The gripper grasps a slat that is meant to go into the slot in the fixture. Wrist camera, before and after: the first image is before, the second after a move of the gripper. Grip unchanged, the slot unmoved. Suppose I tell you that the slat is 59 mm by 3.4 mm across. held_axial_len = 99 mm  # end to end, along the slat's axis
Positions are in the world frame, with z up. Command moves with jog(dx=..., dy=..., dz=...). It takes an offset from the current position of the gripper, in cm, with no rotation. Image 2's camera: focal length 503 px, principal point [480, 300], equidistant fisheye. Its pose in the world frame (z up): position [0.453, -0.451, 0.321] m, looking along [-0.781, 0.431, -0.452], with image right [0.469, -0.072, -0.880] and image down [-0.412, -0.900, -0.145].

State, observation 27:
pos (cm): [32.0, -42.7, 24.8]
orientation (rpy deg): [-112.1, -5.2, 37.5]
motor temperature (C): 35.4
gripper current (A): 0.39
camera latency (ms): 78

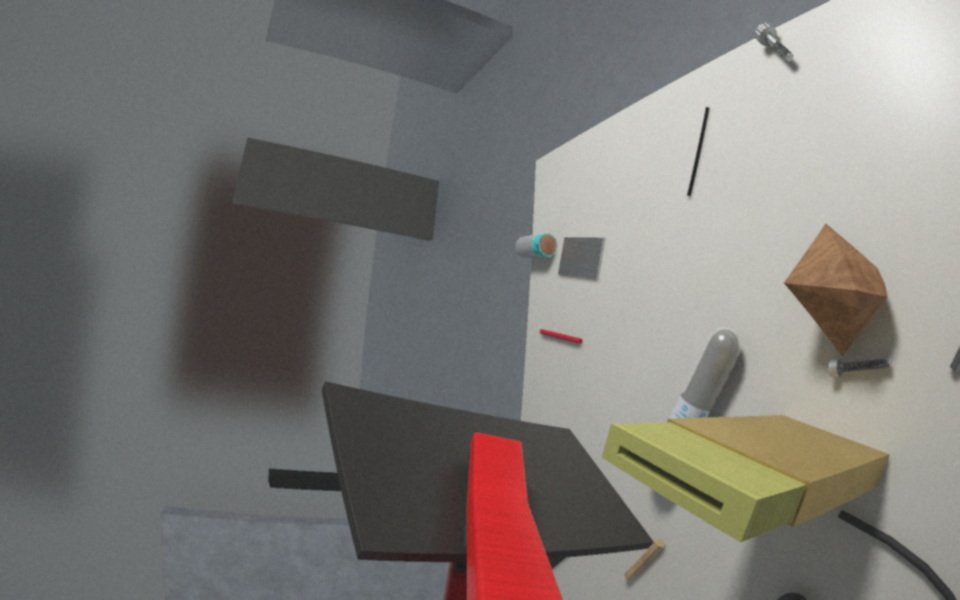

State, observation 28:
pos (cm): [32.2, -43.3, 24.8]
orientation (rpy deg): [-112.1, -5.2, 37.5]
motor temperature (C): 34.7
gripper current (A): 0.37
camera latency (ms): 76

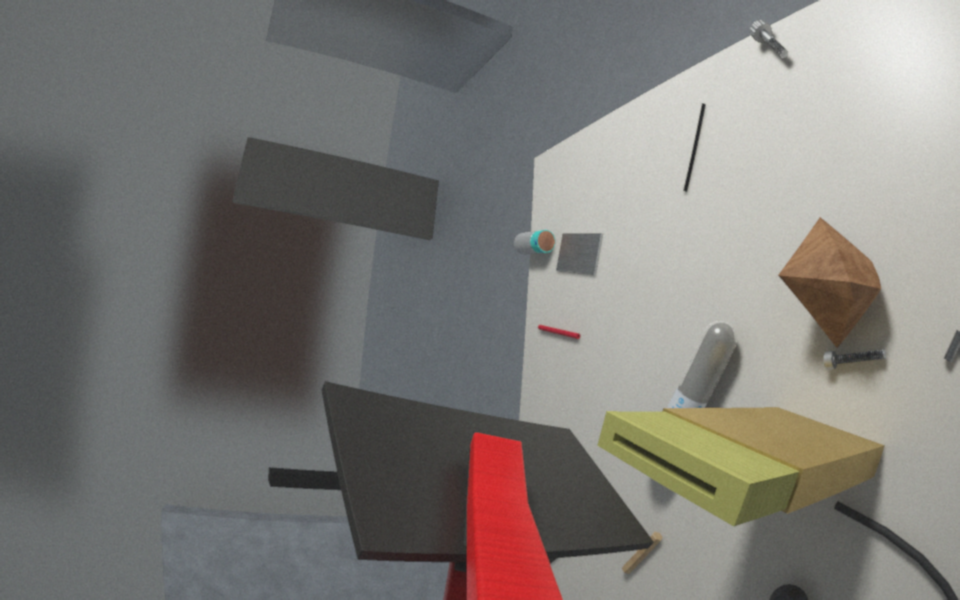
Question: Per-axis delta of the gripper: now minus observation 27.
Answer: [0.2, -0.6, 0.0]
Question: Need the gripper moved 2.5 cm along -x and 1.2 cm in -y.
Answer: jog(dx=-2.5, dy=-1.2, dz=0.0)
